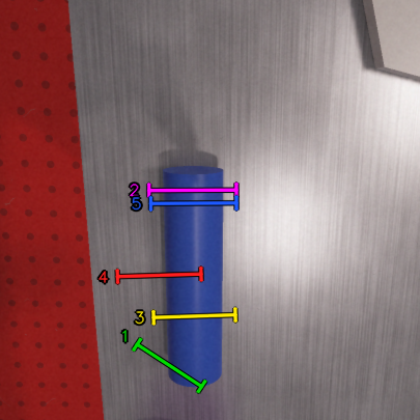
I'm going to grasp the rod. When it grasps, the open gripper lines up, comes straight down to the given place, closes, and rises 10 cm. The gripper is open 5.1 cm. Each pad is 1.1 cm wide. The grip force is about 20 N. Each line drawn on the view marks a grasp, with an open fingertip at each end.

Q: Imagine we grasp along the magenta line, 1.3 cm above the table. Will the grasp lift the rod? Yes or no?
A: Yes
